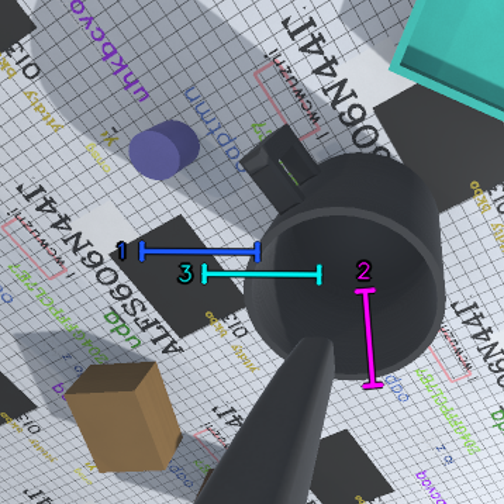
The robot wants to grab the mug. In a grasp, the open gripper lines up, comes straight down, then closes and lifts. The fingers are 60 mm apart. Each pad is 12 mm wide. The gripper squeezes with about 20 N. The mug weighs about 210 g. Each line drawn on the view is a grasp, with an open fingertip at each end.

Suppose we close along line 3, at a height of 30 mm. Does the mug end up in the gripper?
Yes
